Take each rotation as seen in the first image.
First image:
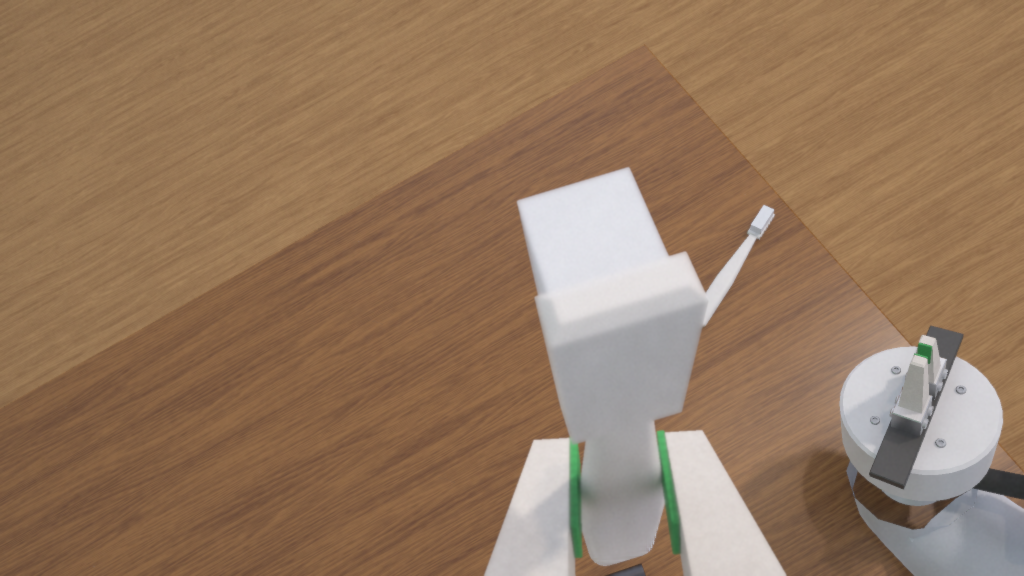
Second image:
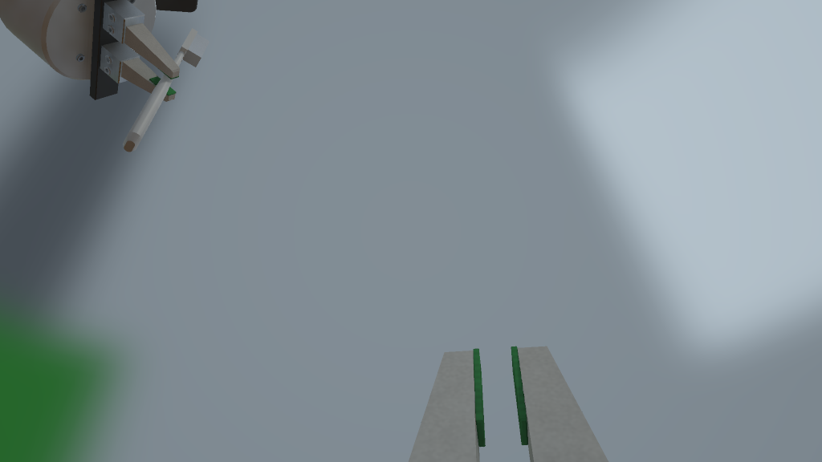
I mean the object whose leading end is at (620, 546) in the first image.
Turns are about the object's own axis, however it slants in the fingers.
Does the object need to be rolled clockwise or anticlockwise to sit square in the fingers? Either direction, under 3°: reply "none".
clockwise

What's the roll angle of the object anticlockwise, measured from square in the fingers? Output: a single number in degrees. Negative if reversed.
14.0
